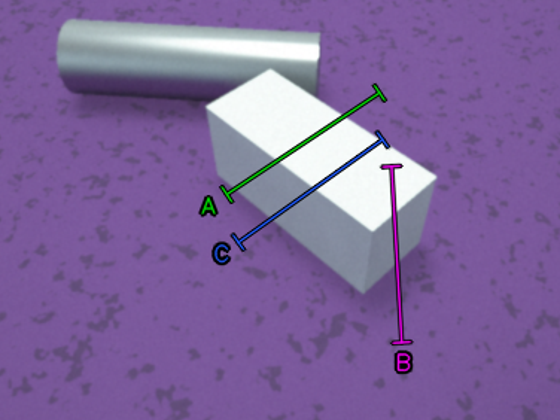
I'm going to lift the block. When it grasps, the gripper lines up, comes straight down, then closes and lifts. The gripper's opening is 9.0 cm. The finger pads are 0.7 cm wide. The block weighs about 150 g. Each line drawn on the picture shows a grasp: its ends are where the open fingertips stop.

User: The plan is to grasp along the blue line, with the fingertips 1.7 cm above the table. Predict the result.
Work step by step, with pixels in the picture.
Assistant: Open fingertips: [238, 242] and [382, 139]
Way in: clear.
The fingers overlap it by 2.7 cm from their tips.
Width at the pads: 3.7 cm
Once gripped, the pads press on it head-on.
Weight: about 150 g
Center of mass: [314, 175], 0.3 cm horizontally from the middle of where it's gripped
The pads can hold that.
Answer: It's held firmly, and lifts cleanly.
